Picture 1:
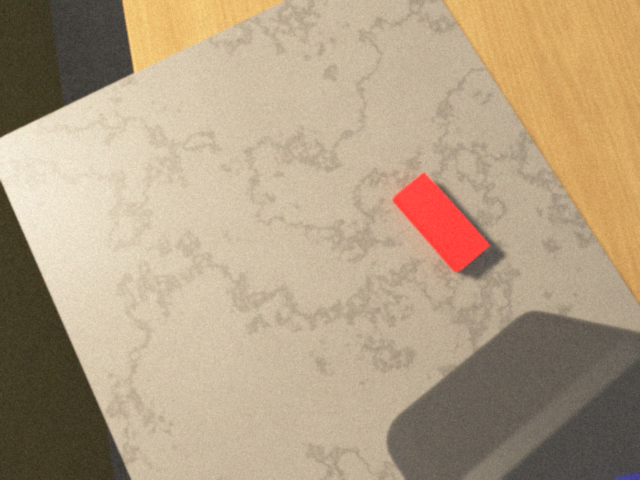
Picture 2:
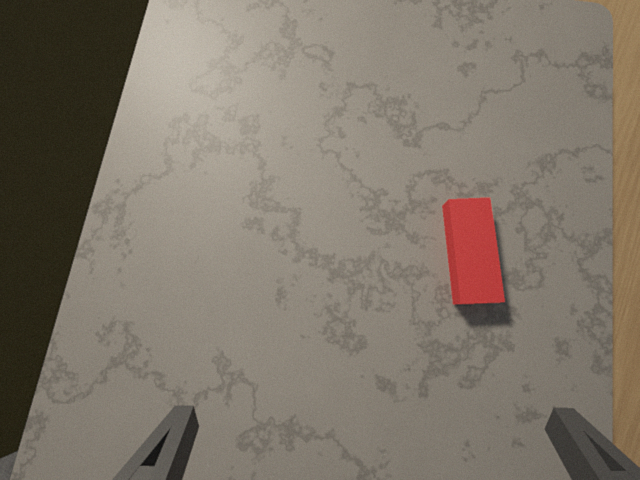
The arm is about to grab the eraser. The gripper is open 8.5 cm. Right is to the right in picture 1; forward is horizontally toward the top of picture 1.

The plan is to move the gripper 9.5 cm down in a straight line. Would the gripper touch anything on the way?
No.
